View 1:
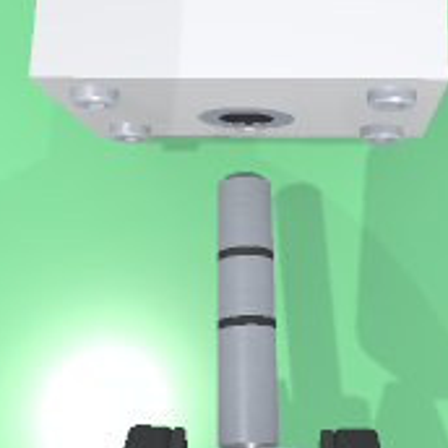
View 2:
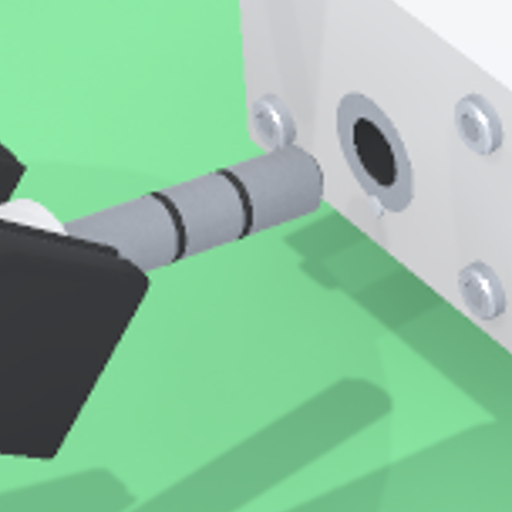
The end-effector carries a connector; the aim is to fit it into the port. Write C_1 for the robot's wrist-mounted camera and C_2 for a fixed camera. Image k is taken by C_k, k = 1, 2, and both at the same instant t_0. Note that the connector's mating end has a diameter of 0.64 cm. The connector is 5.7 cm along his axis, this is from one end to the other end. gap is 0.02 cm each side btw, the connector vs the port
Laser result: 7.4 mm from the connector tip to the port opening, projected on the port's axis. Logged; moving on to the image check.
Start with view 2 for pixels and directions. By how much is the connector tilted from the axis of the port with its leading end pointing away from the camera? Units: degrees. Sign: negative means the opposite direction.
9.8
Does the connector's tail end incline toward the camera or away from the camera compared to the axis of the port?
toward
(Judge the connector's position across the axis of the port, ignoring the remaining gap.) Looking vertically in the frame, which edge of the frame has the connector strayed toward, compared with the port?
The top edge
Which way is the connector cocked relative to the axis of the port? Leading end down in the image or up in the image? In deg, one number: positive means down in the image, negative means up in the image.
5.2
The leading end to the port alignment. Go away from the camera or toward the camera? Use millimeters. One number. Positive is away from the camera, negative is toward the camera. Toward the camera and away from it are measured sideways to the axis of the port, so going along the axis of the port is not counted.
1
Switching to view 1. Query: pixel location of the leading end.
[244, 178]
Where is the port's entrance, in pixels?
[246, 118]
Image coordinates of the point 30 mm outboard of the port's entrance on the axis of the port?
[239, 380]
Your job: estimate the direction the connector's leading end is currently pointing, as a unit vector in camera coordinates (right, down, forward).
[-0.04, -0.89, 0.46]
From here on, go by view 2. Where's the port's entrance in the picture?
[374, 152]
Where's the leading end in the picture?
[308, 176]
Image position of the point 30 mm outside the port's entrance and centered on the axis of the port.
[100, 285]
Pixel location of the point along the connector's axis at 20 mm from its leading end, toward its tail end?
[132, 238]
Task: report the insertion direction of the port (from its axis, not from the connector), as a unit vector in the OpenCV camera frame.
[0.81, -0.44, 0.39]
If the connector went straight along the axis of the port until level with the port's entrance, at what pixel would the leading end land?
[374, 144]
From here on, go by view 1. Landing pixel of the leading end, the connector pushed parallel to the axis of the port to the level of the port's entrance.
[245, 116]
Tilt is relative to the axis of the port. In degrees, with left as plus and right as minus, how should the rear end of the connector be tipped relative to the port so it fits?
+2.5°
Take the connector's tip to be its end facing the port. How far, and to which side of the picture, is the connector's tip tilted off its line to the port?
2.5° to the left
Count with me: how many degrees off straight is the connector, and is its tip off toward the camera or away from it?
10.8 degrees, away from the camera.
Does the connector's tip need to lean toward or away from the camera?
It needs to lean toward the camera.
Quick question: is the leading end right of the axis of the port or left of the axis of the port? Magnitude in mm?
0 mm
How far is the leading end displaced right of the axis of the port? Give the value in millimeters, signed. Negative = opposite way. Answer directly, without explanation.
0
